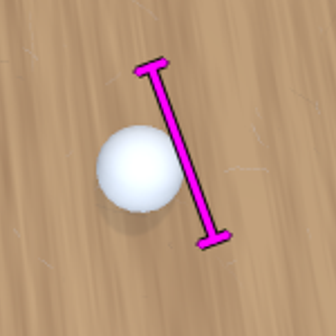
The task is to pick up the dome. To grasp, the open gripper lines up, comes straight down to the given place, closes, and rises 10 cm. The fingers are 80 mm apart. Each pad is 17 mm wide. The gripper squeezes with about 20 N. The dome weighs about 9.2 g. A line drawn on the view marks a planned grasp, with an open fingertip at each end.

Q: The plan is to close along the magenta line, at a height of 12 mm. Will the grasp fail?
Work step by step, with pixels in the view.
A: Open fingertips: (151, 67) and (214, 239)
Way in: clear.
The fingers overlap it by 5 mm from their tips.
They meet a corner or a slope.
That's too steep for friction to hold.
Answer: Yes
